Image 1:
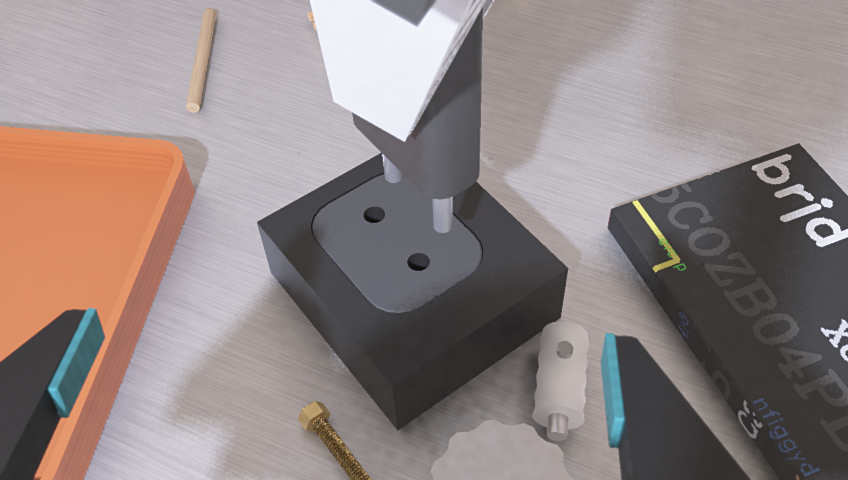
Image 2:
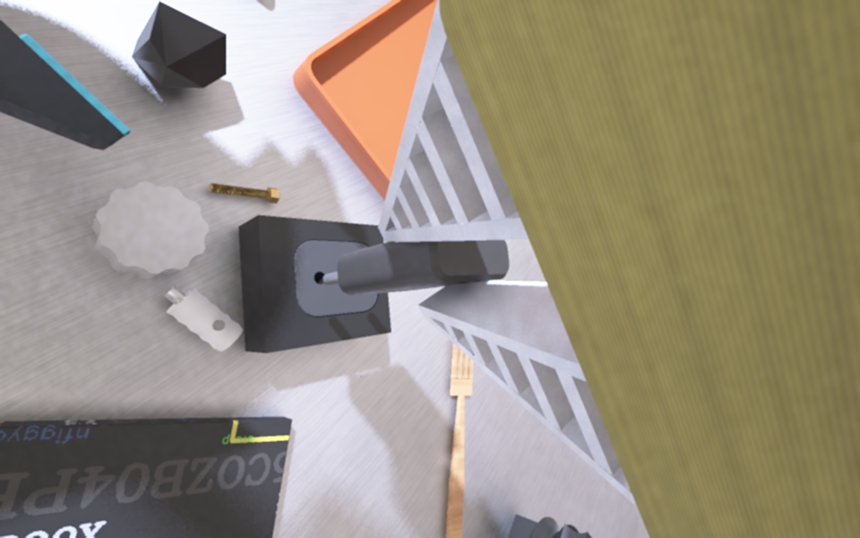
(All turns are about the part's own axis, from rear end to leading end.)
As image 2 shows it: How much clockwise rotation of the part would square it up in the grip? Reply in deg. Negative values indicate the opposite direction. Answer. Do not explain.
-28
